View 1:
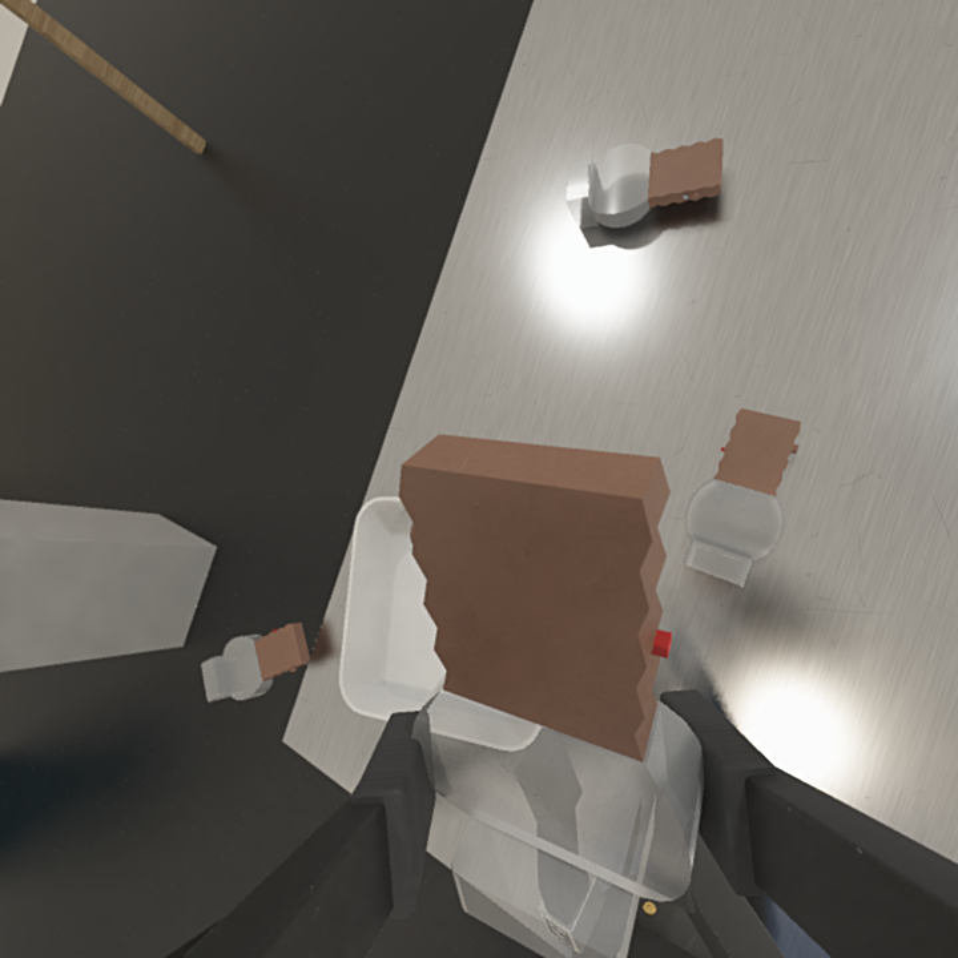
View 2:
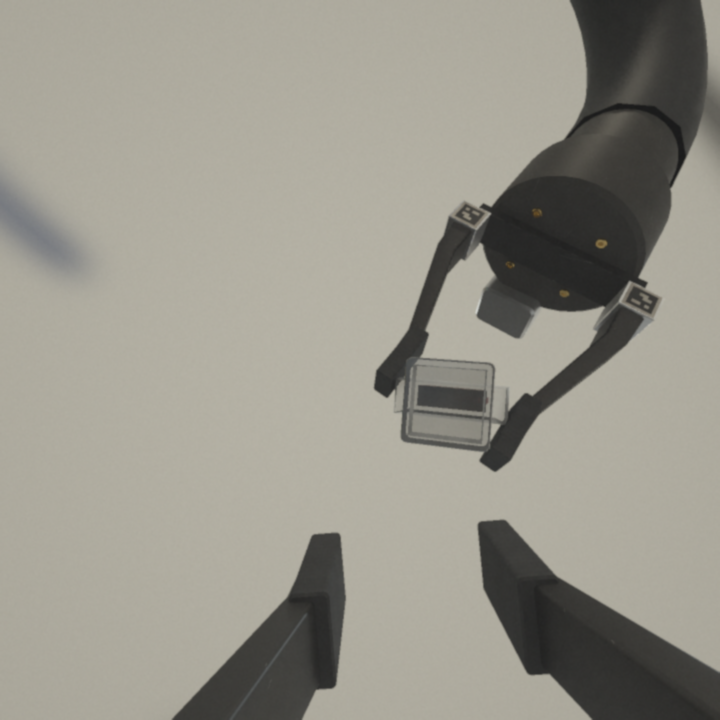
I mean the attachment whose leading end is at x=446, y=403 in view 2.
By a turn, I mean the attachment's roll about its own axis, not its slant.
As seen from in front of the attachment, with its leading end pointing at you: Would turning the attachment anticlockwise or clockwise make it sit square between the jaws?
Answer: Clockwise
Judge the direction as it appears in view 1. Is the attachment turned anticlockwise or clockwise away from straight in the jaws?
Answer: Clockwise
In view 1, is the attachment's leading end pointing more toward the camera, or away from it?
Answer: Away
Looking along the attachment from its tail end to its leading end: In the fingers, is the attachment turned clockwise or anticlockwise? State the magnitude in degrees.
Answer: 28° clockwise
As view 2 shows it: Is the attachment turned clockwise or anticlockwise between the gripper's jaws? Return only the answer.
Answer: Anticlockwise
